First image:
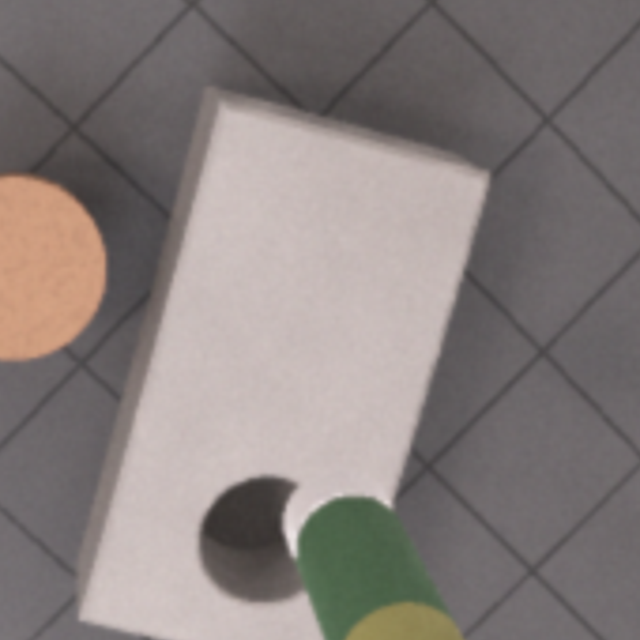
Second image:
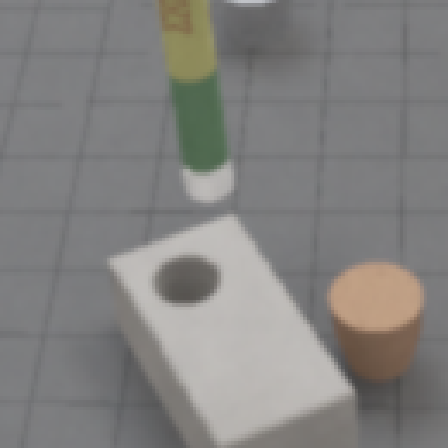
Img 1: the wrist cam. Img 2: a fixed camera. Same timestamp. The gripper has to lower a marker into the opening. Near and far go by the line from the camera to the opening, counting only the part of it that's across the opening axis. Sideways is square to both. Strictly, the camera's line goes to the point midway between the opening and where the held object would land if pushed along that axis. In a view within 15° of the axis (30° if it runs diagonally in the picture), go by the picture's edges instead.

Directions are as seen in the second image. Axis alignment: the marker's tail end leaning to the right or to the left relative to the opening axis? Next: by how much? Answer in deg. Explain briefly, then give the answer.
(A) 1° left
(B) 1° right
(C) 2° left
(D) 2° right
Leading end at [209, 187]
50 mm back along its center line: [187, 39]
If it were straight, that would be at [194, 41]
The difference has a component of 6.5 px to the left
At about 3.89 px/mm, that's 6.5 / 3.89 = 1.7 mm
Its tail end leans asin(1.7 / 50) = 2° that way, so its leading end points to the right
Answer: C
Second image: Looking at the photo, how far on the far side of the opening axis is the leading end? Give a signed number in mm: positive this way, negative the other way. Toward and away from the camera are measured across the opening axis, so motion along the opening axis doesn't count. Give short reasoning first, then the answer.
The second image: leading end at [209, 187], opening at [186, 279]
The first image: leading end at [336, 516], opening at [265, 541]
Let g be the gap along the axis, d the offset away from the second image's camera, and s the offset to the right in the second image
s ≈ 9.3 mm
In the second image it looks 23.1 mm out along the axis: 0.72 g + 0.7 d - 0.01 s = 23.1
In the first image it looks 8.9 mm across the axis (right is positive): -0.81 d - 0.59 s = 8.9
Solving: g = 49.5 mm, d = -17.8 mm
Answer: -17.8
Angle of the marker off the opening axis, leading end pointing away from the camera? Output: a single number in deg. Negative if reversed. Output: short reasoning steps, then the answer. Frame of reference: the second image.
If it were straight, the marker would be seen about 48° from end-on
It's seen about 49° from end-on
Its tail end leans 49 - 48 = 1° further from the camera, so its leading end points nearer to the camera
Answer: -1
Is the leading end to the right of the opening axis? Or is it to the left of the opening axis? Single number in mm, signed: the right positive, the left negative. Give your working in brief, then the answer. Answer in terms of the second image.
Leading end at [209, 187], opening at [186, 279]
Gap along the axis ≈ 49.8 mm
Pushed straight in, it lands at [223, 320]
Its miss has a component of 32.6 px to the right
Scale that way ≈ 3.52 px/mm
Offset = 32.6 / 3.52 = 9.3 mm
Answer: 9.3
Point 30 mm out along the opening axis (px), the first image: [290, 614]
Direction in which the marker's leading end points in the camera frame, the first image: [0.03, -0.31, 0.95]
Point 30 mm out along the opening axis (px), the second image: [177, 201]
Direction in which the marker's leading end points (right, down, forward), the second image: [0.11, 0.85, 0.51]
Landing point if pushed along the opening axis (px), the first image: [285, 410]
